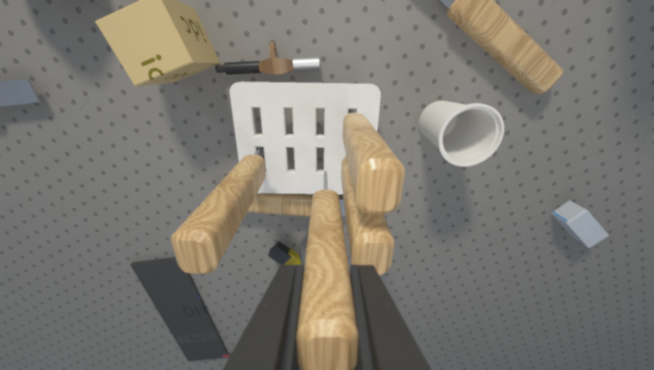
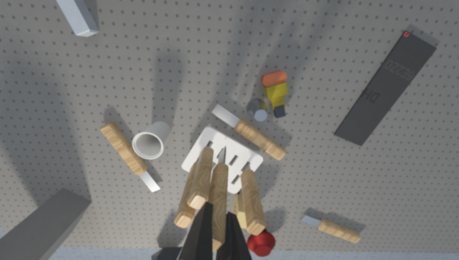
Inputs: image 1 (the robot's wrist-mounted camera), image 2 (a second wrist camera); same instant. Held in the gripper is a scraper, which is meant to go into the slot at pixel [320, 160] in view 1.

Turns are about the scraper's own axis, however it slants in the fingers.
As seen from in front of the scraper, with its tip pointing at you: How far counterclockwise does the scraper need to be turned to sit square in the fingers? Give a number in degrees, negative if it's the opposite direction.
0

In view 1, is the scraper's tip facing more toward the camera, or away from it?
away

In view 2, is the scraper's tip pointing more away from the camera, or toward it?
away
